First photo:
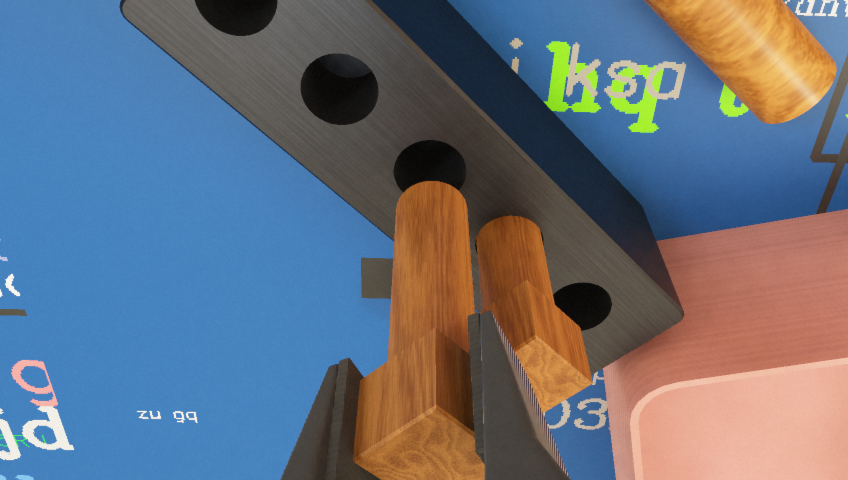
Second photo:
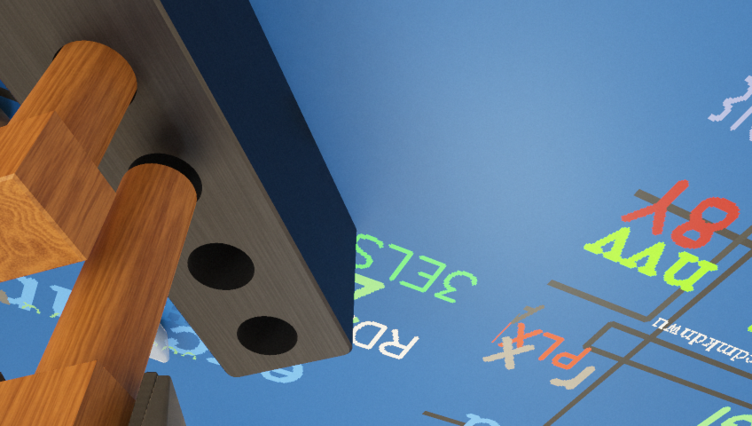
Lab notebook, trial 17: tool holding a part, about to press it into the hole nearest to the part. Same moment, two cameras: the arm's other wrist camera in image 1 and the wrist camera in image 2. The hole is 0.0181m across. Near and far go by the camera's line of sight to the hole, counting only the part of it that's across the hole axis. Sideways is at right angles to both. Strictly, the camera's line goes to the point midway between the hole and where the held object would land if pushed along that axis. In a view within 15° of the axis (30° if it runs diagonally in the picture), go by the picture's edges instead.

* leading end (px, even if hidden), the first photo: [431, 206]
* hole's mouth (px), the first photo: [430, 172]
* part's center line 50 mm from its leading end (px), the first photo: [432, 349]
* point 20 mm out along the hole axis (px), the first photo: [430, 217]
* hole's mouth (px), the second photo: [164, 183]
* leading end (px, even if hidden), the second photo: [160, 188]
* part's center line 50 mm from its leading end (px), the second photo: [95, 363]
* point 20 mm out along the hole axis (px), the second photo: [144, 238]
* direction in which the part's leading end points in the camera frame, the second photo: [0.00, -0.65, 0.76]
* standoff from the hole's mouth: 7.9 mm
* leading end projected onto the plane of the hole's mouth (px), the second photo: [168, 167]
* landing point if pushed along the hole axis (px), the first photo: [431, 189]
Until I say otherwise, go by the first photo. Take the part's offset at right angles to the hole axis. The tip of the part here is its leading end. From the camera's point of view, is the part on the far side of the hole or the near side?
The far side
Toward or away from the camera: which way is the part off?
Away from the camera
